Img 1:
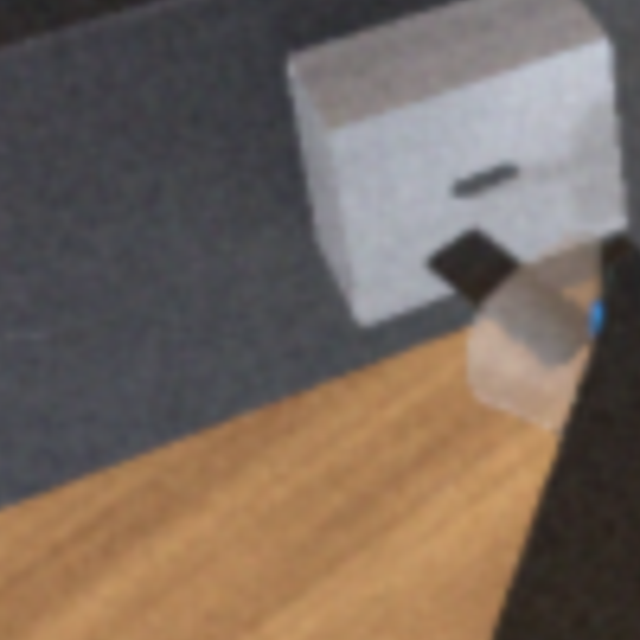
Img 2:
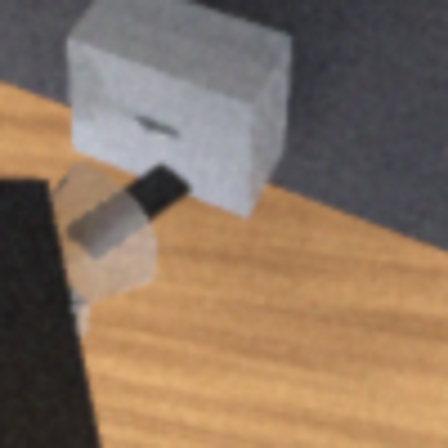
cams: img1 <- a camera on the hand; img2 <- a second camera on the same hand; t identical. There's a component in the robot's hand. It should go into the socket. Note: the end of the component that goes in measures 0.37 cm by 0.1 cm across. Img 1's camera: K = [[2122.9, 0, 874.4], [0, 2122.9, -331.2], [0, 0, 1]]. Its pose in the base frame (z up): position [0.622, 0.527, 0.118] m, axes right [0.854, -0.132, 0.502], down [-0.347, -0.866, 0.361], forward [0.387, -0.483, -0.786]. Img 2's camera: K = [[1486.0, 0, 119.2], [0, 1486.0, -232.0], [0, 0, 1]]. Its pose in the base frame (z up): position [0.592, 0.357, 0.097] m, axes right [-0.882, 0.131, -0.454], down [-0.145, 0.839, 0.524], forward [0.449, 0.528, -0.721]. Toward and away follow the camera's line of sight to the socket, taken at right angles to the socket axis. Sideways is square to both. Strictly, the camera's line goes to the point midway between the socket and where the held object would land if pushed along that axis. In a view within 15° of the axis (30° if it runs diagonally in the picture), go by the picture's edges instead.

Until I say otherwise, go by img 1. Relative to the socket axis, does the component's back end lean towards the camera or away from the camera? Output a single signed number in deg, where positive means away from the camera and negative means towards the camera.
13
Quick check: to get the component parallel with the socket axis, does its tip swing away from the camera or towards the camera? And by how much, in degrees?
Away, 13°
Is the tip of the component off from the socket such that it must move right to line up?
Yes
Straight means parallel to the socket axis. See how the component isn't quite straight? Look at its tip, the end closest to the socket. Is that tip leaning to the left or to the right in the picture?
Left
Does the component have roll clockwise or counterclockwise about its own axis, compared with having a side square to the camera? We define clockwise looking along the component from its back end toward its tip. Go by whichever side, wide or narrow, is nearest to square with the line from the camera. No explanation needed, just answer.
Clockwise
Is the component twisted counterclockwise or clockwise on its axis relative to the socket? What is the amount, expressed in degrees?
Unclear from this view: probably between 5° clockwise and 24° counterclockwise. A closer look or another angle would help.
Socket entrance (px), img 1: (485, 181)
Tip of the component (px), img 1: (451, 247)
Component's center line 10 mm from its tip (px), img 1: (576, 345)
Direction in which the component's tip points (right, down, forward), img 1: [-0.76, -0.36, 0.54]
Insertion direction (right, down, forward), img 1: [-0.50, -0.36, 0.79]
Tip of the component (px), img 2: (175, 177)
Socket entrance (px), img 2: (157, 128)
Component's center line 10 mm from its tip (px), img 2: (82, 242)
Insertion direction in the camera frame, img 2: [0.45, -0.52, 0.72]
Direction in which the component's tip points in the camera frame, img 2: [0.72, -0.32, 0.61]
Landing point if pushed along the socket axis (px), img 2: (196, 141)
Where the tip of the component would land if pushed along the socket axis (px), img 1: (427, 206)
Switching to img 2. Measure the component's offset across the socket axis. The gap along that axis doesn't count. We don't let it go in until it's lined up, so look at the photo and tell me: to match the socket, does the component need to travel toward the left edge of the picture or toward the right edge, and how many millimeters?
Toward the left edge, 3.2 mm
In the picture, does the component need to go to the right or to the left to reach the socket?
It needs to go to the left.
